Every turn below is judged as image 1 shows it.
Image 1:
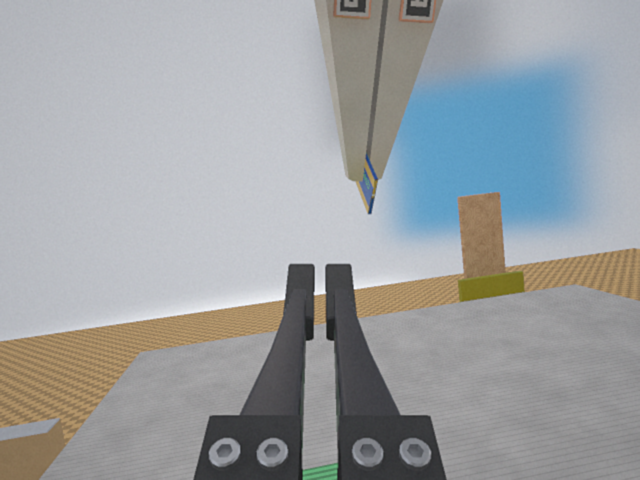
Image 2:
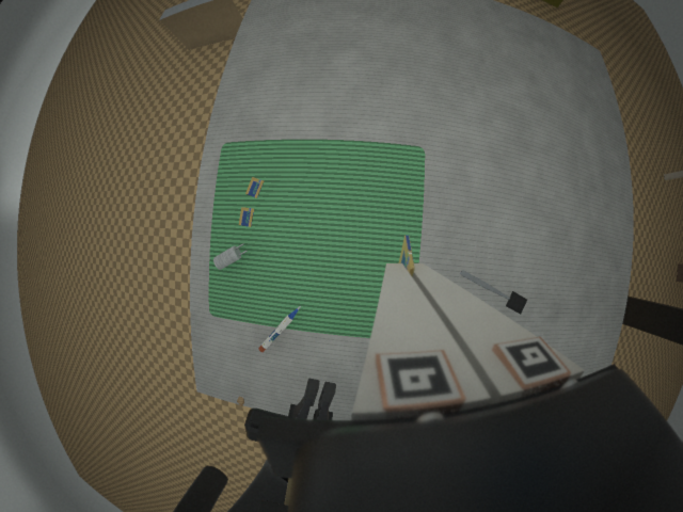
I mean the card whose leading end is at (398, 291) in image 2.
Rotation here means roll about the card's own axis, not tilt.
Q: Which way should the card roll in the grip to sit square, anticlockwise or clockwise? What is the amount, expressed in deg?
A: 3.6° clockwise
